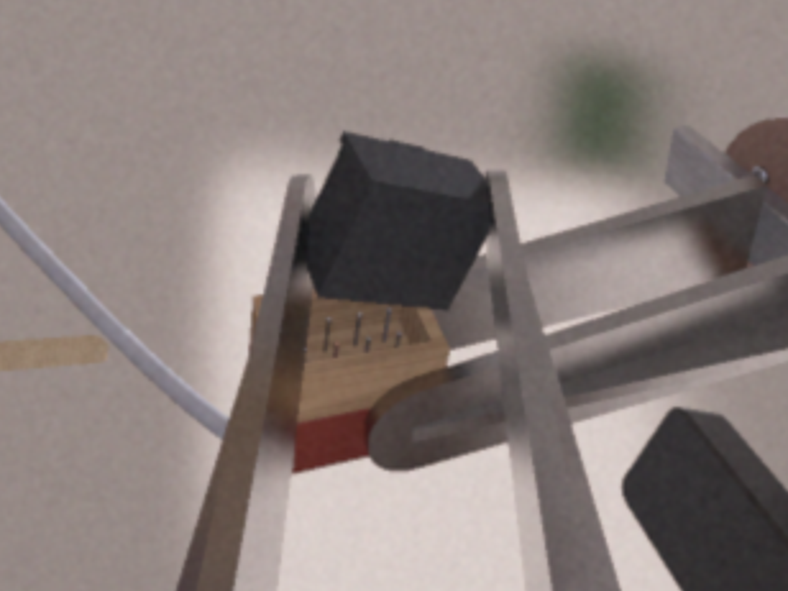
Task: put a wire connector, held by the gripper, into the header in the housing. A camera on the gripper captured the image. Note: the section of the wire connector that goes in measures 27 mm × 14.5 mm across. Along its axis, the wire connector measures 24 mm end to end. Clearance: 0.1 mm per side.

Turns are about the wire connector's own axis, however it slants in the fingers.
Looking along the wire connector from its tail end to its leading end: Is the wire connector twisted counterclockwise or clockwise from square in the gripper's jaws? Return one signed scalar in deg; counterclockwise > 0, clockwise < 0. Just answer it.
25
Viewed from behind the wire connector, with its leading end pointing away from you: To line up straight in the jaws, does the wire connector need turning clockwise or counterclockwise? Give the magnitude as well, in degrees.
25° clockwise
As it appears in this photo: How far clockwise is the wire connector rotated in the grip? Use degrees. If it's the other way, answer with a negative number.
-25
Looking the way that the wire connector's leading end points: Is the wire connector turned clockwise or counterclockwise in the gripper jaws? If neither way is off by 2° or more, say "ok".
counterclockwise
